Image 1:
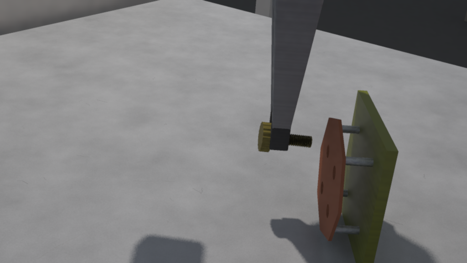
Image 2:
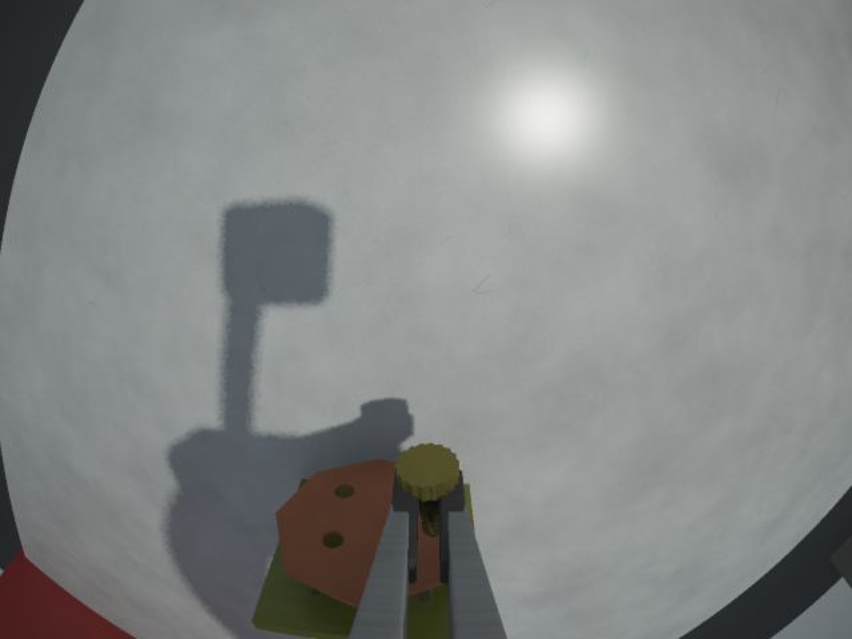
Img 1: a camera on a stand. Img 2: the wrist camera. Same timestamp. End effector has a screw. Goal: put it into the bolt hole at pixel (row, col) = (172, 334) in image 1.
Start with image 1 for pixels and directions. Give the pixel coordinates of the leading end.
(310, 141)
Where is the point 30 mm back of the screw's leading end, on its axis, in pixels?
(265, 137)
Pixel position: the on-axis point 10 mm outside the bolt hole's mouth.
(317, 171)
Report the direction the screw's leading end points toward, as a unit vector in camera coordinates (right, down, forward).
[0.99, 0.11, 0.11]
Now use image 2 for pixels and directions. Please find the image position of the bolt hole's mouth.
(332, 539)
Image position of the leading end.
(433, 528)
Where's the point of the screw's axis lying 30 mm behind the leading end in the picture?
(427, 471)
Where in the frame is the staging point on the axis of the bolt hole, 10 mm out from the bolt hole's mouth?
(328, 522)
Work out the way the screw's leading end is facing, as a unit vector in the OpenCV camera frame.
[0.07, 0.91, 0.41]
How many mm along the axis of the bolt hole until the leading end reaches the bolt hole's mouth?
10 mm
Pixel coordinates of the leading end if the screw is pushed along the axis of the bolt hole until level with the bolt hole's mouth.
(432, 545)
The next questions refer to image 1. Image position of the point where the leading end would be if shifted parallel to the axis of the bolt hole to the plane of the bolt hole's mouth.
(326, 142)
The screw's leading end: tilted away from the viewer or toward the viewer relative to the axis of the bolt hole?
away
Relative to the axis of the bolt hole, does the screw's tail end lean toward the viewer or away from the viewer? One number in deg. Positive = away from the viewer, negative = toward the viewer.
-5.2
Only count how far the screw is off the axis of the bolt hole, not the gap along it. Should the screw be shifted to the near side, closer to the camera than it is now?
Yes
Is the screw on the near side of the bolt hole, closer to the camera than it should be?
No
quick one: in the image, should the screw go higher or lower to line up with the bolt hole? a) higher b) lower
b
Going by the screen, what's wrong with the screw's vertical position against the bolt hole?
It's high
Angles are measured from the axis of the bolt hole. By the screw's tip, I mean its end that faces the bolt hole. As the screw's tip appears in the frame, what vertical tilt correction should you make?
Tip tilted up
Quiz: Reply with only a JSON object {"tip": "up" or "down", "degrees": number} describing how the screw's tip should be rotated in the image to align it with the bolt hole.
{"tip": "up", "degrees": 2.0}
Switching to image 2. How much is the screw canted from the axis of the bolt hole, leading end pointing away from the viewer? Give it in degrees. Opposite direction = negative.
3.5
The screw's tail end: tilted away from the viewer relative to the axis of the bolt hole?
no
